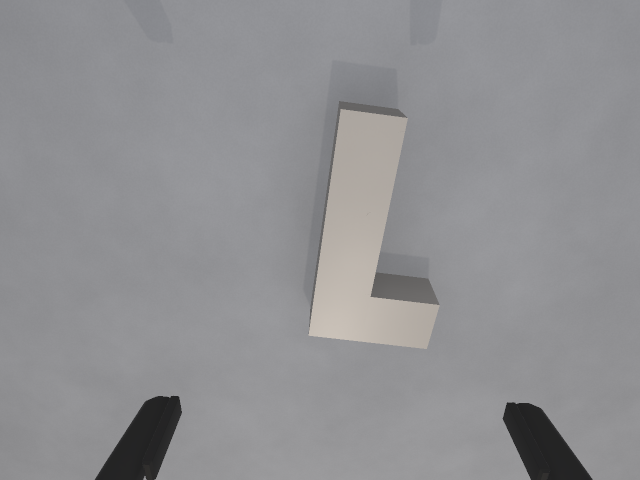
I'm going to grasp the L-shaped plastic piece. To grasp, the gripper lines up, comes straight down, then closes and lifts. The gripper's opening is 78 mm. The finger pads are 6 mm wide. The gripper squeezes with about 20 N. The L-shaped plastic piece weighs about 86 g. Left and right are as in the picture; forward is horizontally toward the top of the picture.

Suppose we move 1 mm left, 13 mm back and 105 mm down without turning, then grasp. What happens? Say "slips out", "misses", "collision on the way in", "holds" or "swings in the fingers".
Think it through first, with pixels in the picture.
Open fingertips: (250, 255) and (412, 257)
Their height above the table: 15 mm
Way in: clear.
The fingers overlap it by 10 mm from their tips.
Width at the pads: 26 mm
Once gripped, the pads press on it about 5° from head-on.
Weight: about 86 g
Center of mass: (362, 248), 10 mm horizontally from the middle of where it's gripped
The pads can hold that.
Answer: holds

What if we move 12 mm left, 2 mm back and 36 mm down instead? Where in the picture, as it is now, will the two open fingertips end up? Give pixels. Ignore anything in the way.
(181, 321) and (422, 325)
